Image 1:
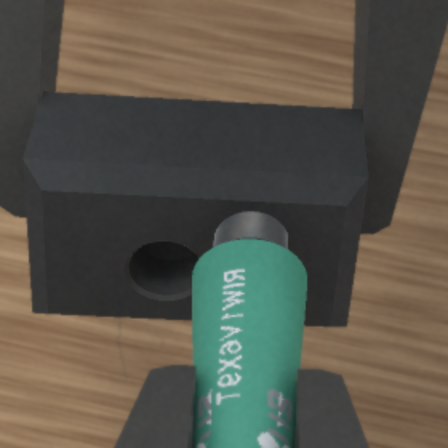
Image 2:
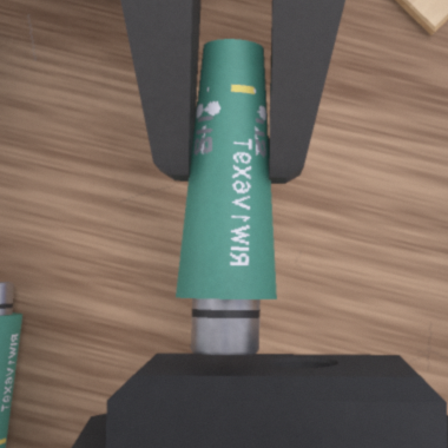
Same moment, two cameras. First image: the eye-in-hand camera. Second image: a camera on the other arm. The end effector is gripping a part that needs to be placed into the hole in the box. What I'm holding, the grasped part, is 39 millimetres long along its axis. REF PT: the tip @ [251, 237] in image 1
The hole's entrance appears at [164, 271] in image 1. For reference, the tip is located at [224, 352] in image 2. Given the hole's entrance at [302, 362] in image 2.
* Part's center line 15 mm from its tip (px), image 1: [247, 341]
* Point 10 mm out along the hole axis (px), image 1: [157, 334]
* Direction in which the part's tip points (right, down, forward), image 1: [0.00, -0.58, 0.82]
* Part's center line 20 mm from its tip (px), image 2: [229, 191]
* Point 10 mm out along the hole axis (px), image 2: [303, 287]
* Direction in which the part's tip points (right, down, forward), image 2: [-0.02, 0.99, -0.11]
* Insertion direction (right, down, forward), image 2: [-0.01, 1.00, -0.06]
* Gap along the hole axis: 0.24 cm
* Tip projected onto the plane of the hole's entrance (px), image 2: [224, 371]
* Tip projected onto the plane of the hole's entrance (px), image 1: [251, 223]

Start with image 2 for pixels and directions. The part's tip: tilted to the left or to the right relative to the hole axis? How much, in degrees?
0.5° left

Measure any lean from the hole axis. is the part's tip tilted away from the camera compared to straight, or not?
no

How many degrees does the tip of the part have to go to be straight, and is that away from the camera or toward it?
3.0°, away from the camera

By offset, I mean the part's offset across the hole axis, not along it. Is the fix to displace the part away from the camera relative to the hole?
Yes

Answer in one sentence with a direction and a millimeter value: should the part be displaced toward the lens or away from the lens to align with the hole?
It should be displaced 8.0 mm away from the lens.

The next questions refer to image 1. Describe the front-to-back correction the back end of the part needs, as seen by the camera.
Leaning toward the camera
